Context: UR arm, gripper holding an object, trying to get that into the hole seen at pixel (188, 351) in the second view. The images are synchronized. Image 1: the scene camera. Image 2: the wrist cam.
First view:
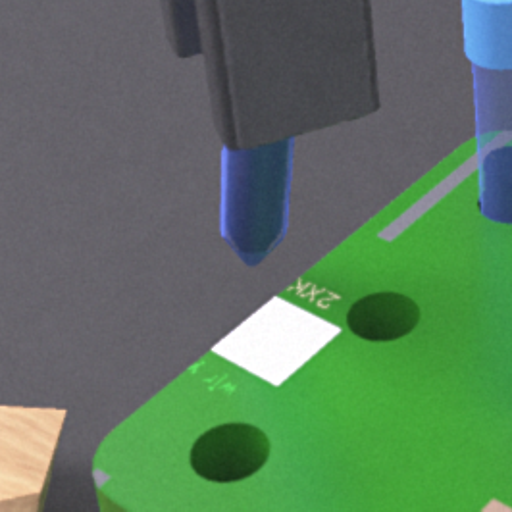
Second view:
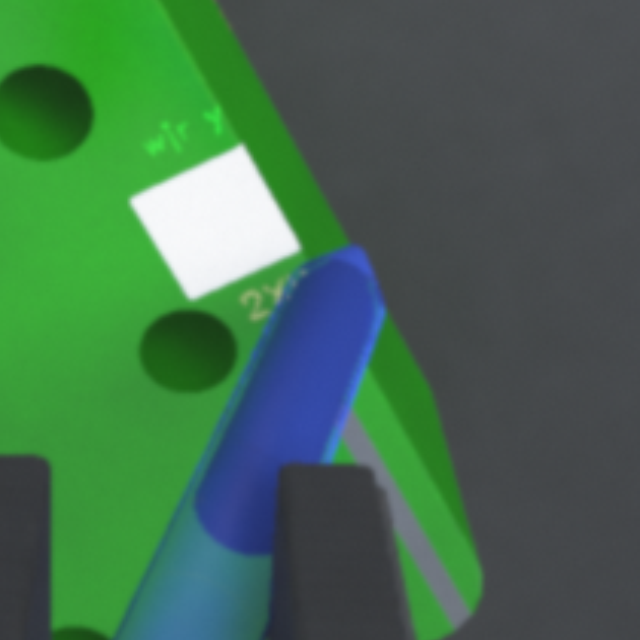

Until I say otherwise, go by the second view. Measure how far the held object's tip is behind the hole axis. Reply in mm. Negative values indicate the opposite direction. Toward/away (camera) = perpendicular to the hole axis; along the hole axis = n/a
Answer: -13.6

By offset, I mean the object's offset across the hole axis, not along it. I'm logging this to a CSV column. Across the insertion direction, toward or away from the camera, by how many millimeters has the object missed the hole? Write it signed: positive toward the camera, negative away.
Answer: 13.6

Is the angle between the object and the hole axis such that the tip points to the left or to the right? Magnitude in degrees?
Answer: Right, 19°

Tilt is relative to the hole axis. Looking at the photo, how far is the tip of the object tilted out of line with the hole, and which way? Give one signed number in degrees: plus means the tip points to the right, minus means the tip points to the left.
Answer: 19°

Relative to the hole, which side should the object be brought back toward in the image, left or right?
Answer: Left
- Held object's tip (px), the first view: [251, 260]
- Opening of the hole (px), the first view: [383, 316]
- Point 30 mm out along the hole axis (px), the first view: [368, 168]
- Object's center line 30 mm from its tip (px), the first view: [258, 150]
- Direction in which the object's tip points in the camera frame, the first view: [-0.10, 0.71, 0.70]
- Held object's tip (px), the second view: [354, 255]
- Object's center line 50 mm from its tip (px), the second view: [228, 550]
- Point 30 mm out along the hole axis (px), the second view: [188, 515]
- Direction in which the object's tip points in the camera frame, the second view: [0.33, -0.37, 0.87]
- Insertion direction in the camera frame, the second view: [0.01, -0.35, 0.94]
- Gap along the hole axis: 4.0 mm
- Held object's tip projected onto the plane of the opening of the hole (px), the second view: [350, 239]
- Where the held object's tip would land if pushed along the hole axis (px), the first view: [254, 278]
